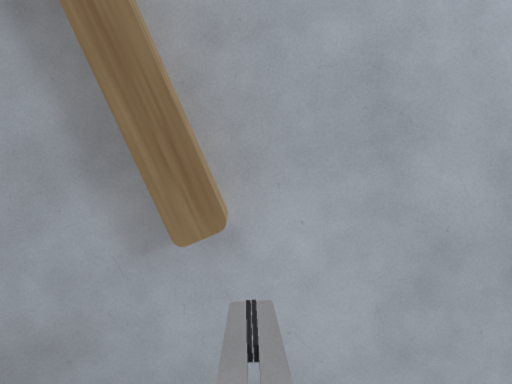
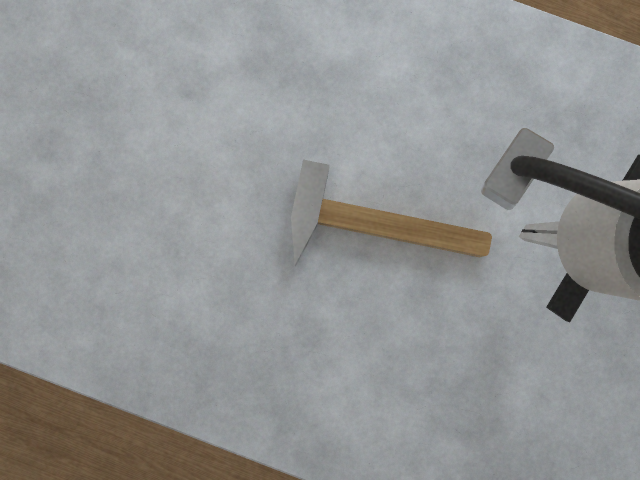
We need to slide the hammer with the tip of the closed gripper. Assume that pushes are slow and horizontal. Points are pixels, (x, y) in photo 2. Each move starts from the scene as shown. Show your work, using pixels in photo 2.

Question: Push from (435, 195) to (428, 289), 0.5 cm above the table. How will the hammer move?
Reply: Center of mass: (317, 207)
Looking along the push, its line passes 11.4 cm left of the center of mass.
Pushing on the left turns it clockwise.
Answer: It slides, and turns clockwise by about 30° (seen from above).

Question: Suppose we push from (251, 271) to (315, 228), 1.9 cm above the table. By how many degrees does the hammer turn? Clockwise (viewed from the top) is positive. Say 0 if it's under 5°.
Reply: Center of mass: (317, 207)
Looking along the push, its line passes 1.7 cm right of the center of mass.
Pushing on the right turns it counterclockwise.
Answer: -28

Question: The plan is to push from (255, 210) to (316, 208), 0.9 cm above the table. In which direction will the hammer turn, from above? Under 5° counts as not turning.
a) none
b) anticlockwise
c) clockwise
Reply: Center of mass: (317, 207)
The line of the push goes through the center of mass.
That leaves almost no lever to turn it.
Answer: a

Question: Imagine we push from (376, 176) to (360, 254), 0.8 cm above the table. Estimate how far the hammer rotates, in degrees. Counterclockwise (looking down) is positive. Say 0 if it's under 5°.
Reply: Center of mass: (317, 207)
Looking along the push, its line passes 5.0 cm left of the center of mass.
Pushing on the left turns it clockwise.
Answer: -41

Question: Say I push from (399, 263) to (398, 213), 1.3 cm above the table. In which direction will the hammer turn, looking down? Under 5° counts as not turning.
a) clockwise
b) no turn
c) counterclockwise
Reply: Center of mass: (317, 207)
Looking along the push, its line passes 7.9 cm right of the center of mass.
Pushing on the right turns it counterclockwise.
Answer: c
